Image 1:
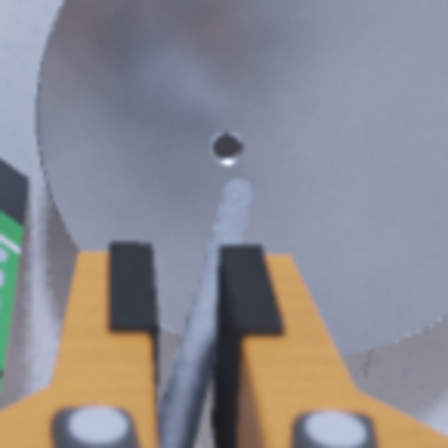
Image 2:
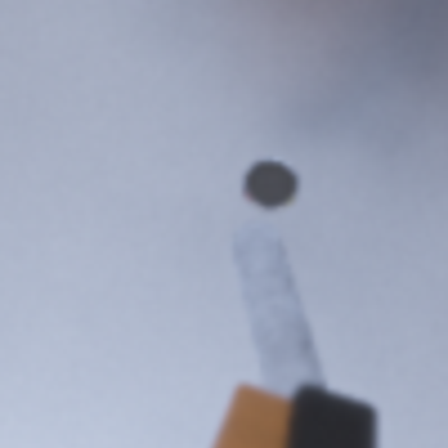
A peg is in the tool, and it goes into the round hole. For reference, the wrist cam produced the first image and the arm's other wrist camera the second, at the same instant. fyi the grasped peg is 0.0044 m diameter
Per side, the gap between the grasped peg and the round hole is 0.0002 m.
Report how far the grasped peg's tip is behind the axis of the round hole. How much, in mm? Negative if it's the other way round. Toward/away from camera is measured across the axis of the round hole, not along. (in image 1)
1
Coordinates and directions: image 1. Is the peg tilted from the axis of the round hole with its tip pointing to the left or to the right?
right
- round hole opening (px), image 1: [226, 148]
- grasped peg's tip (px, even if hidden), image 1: [239, 191]
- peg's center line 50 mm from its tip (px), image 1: [192, 368]
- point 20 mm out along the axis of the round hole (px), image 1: [242, 195]
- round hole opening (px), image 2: [270, 185]
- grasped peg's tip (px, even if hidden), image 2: [255, 241]
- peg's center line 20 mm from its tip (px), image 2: [287, 358]
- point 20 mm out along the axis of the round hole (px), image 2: [247, 268]
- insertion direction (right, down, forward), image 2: [0.02, -0.21, 0.98]
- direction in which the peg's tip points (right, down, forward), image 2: [-0.21, -0.27, 0.94]
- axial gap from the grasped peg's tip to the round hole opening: 16 mm
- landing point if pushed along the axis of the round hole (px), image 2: [273, 176]
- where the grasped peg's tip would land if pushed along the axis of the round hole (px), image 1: [226, 153]
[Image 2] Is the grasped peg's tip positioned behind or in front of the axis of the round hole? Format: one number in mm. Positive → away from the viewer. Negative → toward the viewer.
-1
